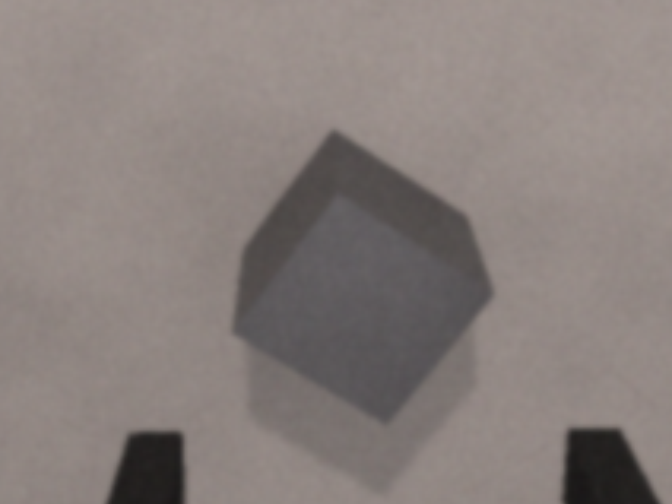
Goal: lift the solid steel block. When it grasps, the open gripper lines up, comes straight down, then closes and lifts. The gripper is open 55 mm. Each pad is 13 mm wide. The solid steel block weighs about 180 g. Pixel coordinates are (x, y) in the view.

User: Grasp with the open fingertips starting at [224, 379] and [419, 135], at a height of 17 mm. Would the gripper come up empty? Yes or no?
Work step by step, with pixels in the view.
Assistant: Way in: clear.
The fingers overlap it by 9 mm from their tips.
Width at the pads: 28 mm
Once gripped, the pads press on it head-on.
Weight: about 180 g
Center of mass: [358, 270], 8 mm horizontally from the middle of where it's gripped
The pads can hold that.
Answer: No
